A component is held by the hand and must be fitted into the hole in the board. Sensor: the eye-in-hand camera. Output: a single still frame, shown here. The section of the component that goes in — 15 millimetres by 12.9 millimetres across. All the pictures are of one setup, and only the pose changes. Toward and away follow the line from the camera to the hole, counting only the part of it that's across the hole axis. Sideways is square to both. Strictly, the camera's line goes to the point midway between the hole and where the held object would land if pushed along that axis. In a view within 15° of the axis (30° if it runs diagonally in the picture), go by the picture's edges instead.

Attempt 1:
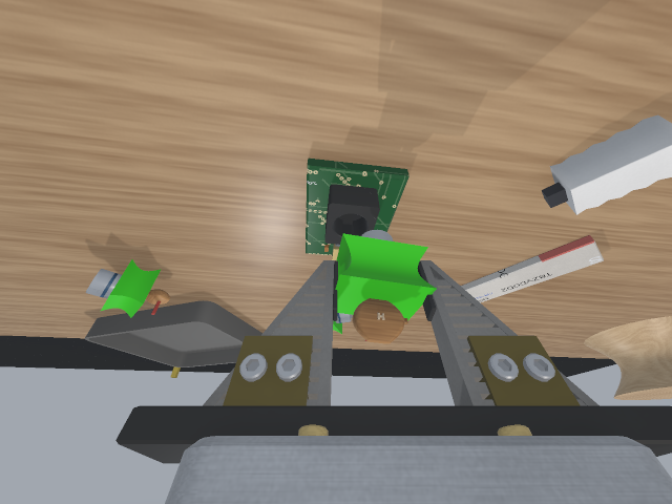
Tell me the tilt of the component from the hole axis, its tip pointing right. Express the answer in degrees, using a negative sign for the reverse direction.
4
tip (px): [375, 240]
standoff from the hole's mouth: 8 mm

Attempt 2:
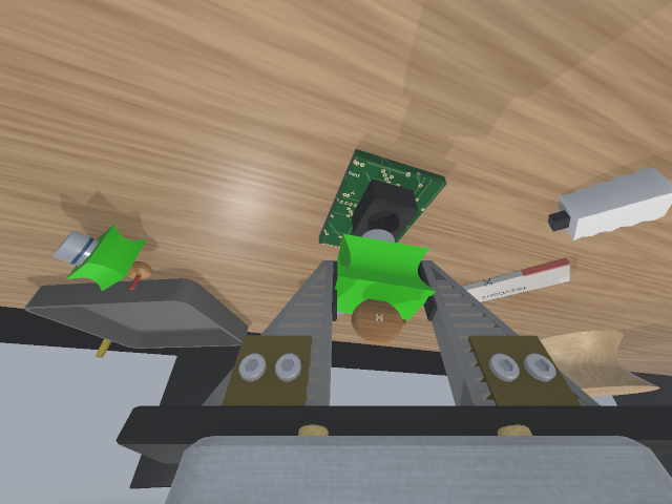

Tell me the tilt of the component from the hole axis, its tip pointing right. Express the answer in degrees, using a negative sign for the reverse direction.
5
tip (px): [377, 240]
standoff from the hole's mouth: 10 mm

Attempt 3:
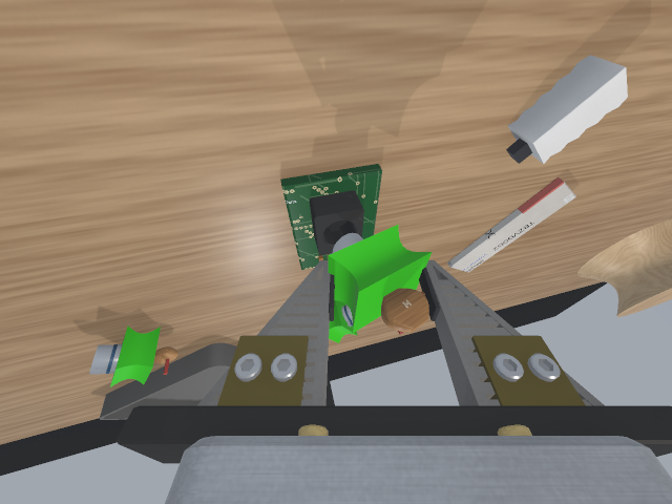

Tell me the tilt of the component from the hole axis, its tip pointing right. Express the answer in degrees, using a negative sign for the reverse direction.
-19
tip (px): [346, 245]
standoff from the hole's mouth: 9 mm

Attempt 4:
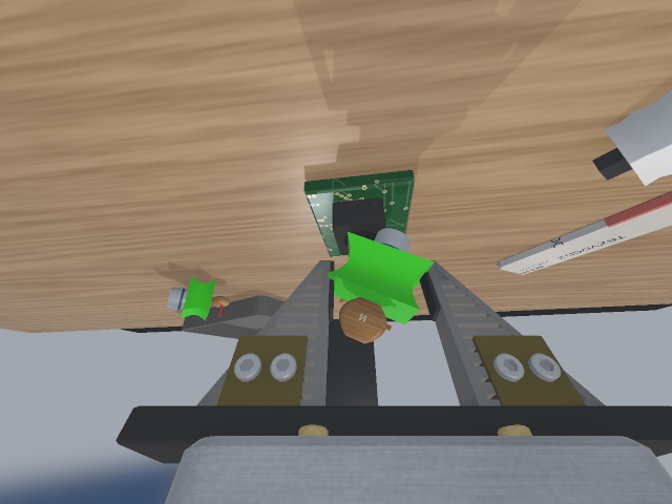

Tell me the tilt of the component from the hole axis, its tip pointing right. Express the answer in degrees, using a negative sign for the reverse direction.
24
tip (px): [394, 238]
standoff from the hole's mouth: 3 mm

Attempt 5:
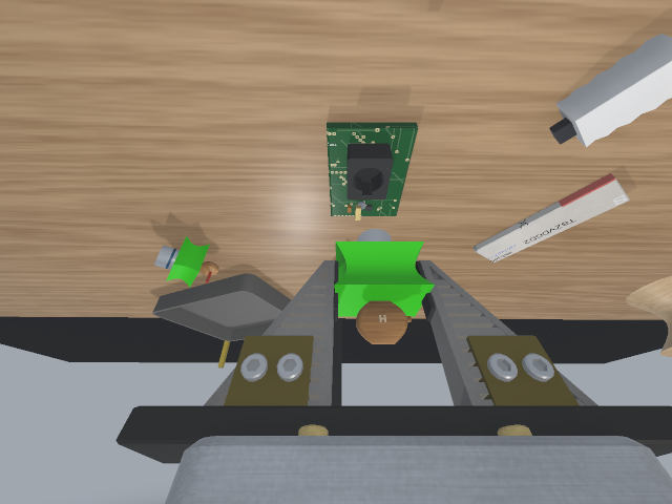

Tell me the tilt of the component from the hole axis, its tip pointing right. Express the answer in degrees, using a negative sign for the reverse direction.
0
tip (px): [373, 239]
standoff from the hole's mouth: 35 mm

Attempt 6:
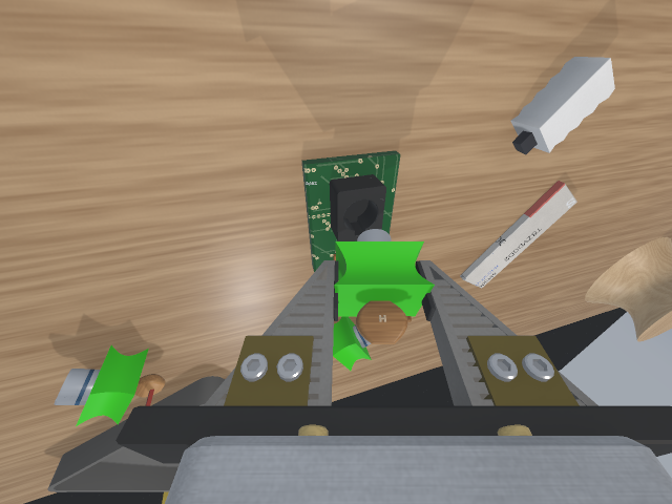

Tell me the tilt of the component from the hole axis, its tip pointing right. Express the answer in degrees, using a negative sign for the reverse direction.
22
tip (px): [373, 239]
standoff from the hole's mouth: 10 mm

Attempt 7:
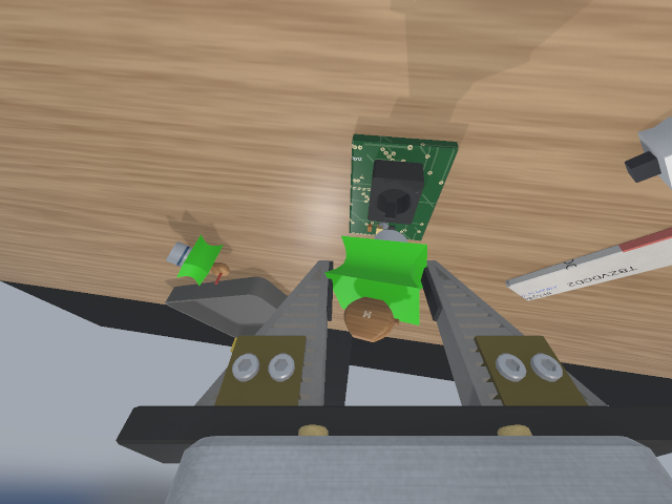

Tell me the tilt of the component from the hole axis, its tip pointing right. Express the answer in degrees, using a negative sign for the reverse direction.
11
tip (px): [391, 240]
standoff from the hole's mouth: 17 mm

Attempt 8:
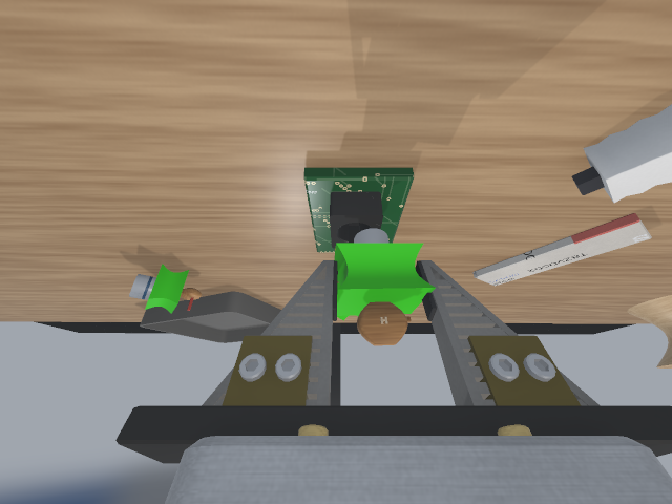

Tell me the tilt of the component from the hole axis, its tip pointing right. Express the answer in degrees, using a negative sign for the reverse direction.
-3
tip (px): [370, 238]
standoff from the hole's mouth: 4 mm
